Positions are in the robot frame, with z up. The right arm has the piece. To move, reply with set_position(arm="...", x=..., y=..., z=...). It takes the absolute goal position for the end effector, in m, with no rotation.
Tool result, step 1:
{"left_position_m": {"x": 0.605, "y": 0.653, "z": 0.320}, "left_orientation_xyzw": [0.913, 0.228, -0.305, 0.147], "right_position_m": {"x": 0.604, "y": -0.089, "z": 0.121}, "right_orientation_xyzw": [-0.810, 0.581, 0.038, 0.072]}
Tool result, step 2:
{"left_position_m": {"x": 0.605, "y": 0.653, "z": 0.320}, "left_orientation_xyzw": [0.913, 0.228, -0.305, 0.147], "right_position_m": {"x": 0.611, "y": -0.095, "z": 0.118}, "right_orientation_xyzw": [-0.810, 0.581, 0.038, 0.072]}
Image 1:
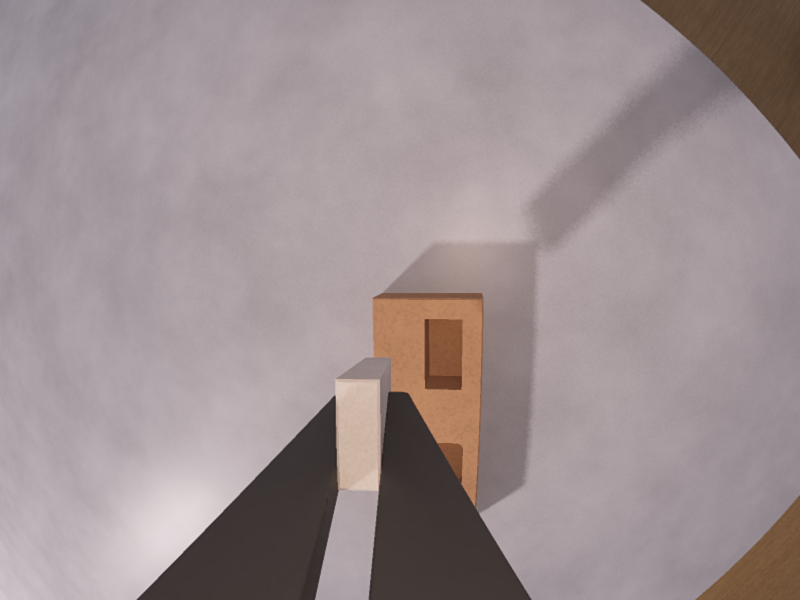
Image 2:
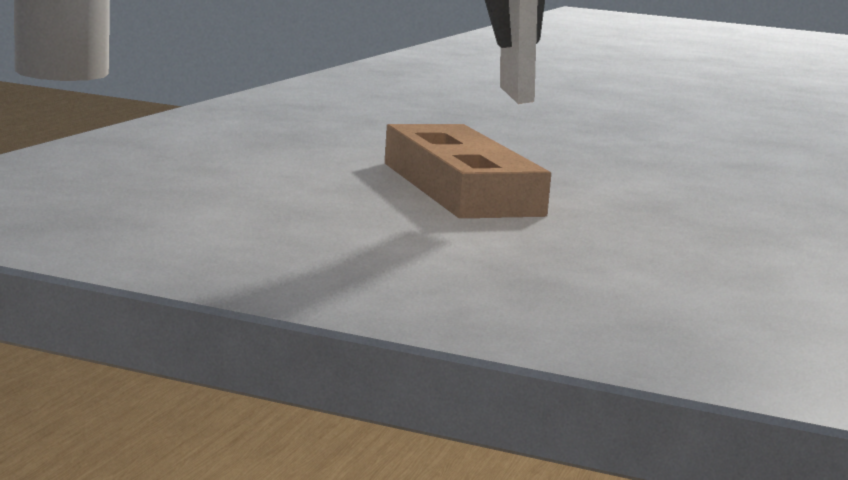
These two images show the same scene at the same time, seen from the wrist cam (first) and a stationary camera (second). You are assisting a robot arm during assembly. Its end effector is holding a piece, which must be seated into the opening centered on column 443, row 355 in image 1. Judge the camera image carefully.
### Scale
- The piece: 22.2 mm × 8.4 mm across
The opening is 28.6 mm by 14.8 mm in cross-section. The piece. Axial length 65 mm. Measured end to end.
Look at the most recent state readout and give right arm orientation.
[-0.810, 0.581, 0.038, 0.072]
